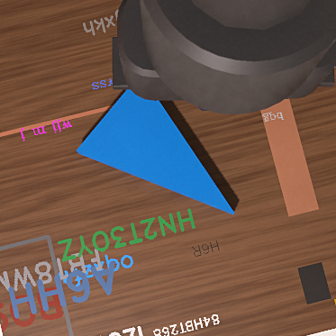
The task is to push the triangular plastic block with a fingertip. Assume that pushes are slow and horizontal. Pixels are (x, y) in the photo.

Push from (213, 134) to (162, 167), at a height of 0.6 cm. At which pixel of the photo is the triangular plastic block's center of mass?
(150, 146)

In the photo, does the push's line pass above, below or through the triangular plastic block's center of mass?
Below it

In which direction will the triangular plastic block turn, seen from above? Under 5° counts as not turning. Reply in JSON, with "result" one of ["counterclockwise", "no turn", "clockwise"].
{"result": "clockwise"}
